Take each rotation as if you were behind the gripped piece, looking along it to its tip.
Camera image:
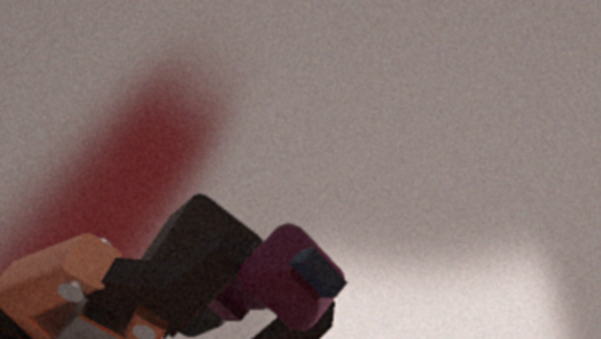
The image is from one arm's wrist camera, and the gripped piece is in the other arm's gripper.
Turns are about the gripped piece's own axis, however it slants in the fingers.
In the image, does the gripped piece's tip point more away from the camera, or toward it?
Toward
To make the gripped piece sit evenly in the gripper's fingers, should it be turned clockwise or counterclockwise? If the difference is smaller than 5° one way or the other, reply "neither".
Clockwise
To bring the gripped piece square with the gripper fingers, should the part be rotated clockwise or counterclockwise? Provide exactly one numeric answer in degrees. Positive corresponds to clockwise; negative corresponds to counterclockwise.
8.8
